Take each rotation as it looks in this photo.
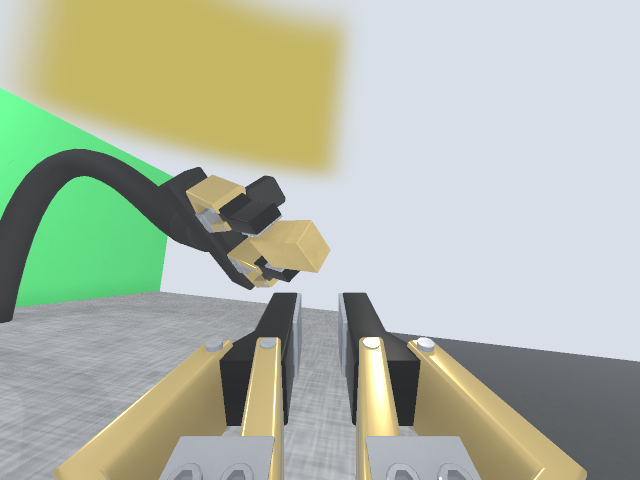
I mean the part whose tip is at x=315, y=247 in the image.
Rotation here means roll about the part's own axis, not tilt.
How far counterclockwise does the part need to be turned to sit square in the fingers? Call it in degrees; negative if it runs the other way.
-8
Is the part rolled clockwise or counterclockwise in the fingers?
Counterclockwise
